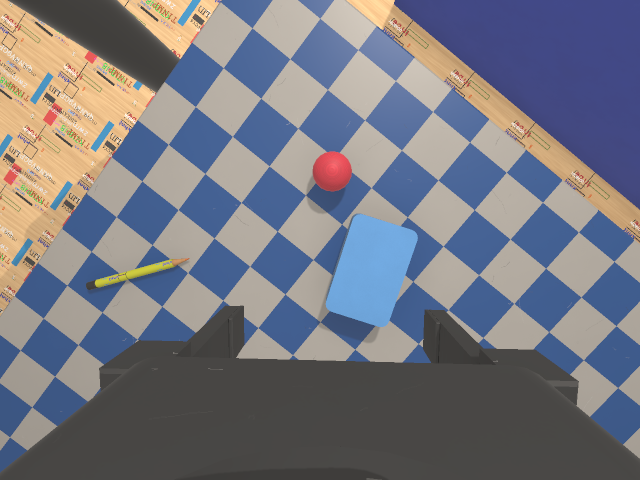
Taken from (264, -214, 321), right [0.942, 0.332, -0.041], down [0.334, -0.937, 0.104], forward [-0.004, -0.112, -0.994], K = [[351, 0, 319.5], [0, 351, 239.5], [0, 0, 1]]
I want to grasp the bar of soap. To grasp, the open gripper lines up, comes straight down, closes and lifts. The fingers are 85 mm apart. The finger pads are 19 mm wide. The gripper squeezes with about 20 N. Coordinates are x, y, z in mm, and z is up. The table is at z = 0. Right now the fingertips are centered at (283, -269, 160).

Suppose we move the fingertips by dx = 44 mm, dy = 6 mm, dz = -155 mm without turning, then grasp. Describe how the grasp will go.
A finger hits the bar of soap on the way in.

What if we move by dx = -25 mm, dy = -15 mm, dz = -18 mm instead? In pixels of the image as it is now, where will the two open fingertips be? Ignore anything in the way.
(201, 323) and (360, 326)

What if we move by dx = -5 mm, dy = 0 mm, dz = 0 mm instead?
(235, 321) and (413, 325)

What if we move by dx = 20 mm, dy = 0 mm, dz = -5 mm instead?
(284, 334) and (458, 338)

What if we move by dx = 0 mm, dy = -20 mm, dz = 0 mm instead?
(231, 363) and (407, 367)

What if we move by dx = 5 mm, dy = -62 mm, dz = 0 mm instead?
(215, 441) and (386, 447)

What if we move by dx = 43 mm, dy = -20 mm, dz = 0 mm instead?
(314, 392) and (493, 397)

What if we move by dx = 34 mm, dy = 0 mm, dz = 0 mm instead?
(310, 348) and (490, 353)

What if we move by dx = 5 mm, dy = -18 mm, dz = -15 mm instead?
(250, 349) and (413, 353)
